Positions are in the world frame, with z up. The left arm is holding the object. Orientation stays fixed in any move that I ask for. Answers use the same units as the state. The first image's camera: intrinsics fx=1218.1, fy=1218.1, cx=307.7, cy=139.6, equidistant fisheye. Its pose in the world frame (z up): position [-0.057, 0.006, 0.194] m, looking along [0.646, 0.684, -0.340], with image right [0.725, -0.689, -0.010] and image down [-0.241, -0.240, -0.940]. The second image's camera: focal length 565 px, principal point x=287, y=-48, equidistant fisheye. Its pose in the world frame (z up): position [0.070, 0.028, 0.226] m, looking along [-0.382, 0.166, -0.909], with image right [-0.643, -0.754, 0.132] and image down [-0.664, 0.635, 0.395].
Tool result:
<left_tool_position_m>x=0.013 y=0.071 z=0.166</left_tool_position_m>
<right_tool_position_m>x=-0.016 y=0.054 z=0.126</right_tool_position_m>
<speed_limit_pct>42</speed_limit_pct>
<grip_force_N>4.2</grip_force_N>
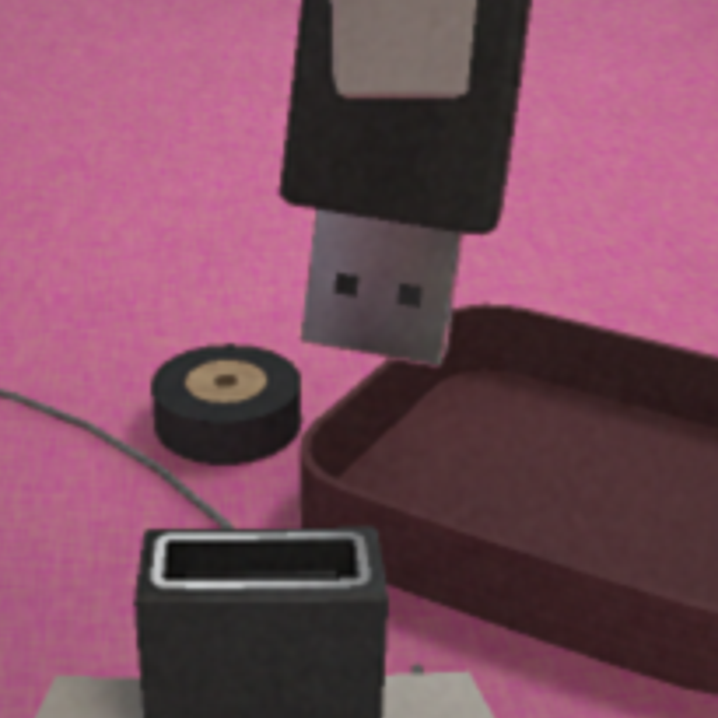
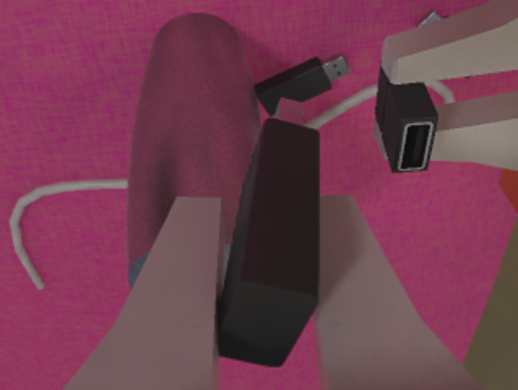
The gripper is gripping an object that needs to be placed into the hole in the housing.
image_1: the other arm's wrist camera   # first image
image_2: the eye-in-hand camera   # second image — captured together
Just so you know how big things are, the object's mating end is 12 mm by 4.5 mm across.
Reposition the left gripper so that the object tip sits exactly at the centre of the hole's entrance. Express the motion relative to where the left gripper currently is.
x=-0.026 y=-0.015 z=0.000
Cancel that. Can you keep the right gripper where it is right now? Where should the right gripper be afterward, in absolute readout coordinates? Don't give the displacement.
x=-0.016 y=0.054 z=0.126
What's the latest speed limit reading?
42%
